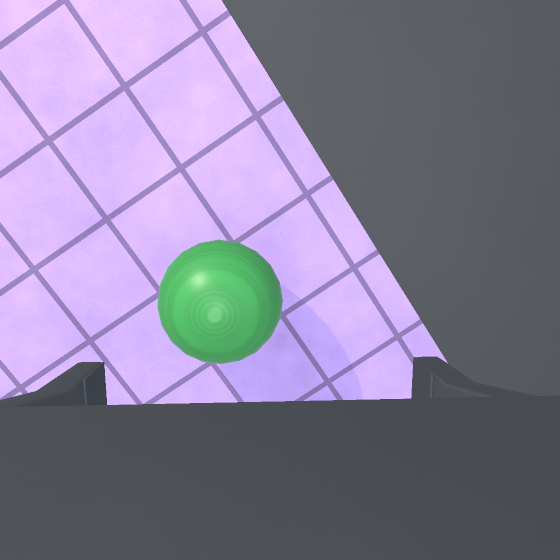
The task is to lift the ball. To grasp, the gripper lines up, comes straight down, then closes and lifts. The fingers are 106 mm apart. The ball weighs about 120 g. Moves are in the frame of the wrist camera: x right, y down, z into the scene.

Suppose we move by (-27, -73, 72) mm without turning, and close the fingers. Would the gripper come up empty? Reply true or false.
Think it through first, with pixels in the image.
Open fingertips: (114, 211) and (317, 211)
Their height above the table: 54 mm
Way in: clear.
Between the pads: nothing. They close 12 mm to the side of it.
Answer: true

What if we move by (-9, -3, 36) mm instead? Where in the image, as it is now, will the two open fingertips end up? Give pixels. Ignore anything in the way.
(122, 359) and (365, 355)

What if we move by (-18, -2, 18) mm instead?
(79, 370) and (351, 365)
